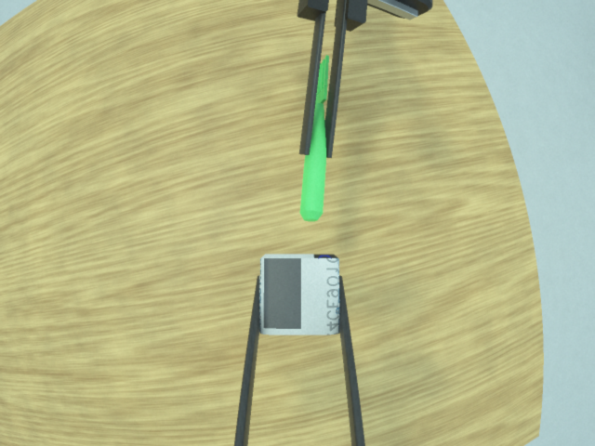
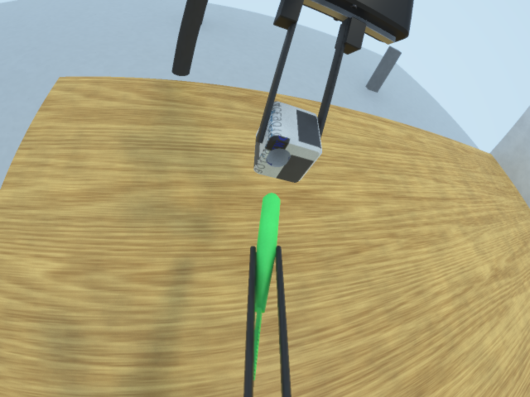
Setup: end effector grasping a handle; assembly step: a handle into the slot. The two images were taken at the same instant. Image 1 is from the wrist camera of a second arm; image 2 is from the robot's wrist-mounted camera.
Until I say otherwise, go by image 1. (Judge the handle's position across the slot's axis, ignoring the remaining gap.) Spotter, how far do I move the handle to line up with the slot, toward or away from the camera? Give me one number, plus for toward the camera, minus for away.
+13.8 mm
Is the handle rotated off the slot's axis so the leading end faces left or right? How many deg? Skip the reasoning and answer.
left, 5 degrees
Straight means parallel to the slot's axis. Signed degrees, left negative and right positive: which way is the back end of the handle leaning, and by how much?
+5°
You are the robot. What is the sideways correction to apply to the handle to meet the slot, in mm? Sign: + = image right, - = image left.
+1.8 mm
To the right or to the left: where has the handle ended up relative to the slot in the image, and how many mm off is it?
To the left, 1.8 mm
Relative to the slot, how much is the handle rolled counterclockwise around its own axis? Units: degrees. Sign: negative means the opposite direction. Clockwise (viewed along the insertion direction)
20
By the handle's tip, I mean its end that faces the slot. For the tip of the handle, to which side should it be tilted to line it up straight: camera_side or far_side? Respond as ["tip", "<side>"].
["tip", "camera_side"]
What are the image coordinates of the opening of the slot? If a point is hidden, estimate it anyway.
[314, 257]
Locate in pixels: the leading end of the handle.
[310, 220]
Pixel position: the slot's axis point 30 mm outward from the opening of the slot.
[313, 201]
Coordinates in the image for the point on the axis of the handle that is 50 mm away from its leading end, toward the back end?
[316, 141]
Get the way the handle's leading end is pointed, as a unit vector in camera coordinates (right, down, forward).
[-0.09, 0.98, -0.19]
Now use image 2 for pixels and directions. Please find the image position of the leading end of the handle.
[271, 197]
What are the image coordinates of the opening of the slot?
[278, 158]
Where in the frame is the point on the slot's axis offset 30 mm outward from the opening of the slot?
[278, 195]
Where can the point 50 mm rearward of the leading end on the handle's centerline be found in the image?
[264, 267]
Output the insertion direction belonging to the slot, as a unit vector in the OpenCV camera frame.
[0.02, -0.83, 0.55]
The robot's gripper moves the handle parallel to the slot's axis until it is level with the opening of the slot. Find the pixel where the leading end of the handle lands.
[272, 170]
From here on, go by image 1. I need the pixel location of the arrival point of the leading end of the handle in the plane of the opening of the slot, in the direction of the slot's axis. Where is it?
[310, 259]
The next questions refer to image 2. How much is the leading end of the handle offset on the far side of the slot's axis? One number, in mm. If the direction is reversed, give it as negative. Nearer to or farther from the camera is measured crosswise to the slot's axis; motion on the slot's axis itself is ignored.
13.4
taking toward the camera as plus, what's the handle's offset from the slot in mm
-13.4 mm
